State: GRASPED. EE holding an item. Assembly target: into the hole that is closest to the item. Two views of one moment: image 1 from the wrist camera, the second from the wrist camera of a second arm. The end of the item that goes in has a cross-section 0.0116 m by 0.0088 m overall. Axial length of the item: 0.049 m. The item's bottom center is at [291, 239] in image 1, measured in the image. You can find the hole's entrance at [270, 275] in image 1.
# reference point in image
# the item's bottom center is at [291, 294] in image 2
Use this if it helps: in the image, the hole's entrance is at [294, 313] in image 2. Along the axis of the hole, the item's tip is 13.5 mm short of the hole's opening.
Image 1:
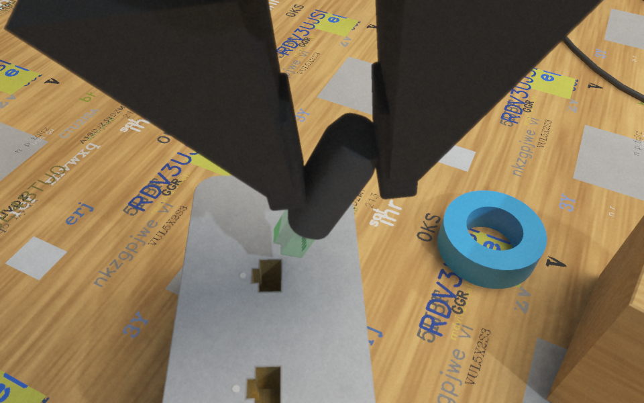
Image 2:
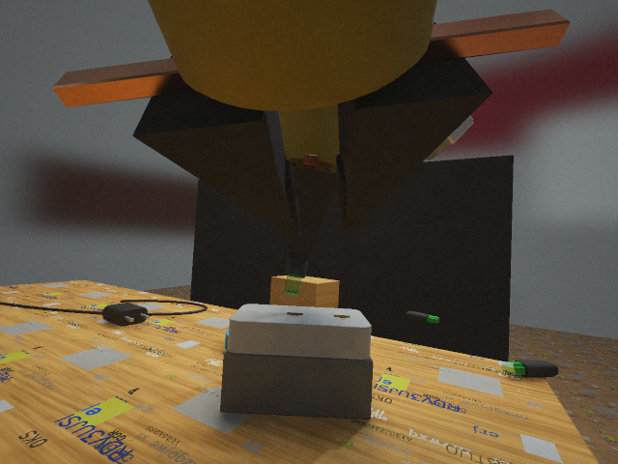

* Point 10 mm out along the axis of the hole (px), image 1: [268, 256]
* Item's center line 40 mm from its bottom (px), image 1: [344, 158]
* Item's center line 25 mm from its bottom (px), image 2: [297, 263]
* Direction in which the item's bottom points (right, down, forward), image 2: [-0.16, 0.91, -0.38]
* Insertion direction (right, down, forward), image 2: [-0.05, 1.00, -0.04]
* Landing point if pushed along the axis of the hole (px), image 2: [290, 311]
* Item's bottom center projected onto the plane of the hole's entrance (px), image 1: [291, 265]
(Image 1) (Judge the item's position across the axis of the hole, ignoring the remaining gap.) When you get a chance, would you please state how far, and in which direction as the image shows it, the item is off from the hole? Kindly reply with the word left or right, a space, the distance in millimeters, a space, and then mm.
right 6.9 mm
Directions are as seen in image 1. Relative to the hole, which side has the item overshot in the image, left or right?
Right
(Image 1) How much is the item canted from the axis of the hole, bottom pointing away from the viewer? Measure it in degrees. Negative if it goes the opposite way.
+8
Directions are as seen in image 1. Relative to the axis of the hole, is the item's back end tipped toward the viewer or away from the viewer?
Toward
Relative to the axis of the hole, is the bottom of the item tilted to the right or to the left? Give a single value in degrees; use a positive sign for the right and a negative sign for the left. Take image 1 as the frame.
-19
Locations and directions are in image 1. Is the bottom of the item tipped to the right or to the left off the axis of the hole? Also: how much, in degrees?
Left, 19°
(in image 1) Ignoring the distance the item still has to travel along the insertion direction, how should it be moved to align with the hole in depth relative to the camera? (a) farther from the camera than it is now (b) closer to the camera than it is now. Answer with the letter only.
b
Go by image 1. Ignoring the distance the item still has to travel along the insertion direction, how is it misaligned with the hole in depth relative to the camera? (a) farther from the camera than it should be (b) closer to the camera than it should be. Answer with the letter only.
a
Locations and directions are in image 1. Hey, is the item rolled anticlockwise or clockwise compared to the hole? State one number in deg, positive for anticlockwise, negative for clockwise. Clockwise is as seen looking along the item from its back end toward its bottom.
0
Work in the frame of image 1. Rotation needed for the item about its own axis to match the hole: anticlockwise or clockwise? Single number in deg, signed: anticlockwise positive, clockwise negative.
0
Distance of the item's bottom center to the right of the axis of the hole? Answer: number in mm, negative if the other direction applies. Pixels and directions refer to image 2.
-3.3
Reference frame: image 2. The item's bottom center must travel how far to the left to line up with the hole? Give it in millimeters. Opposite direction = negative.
-3.3
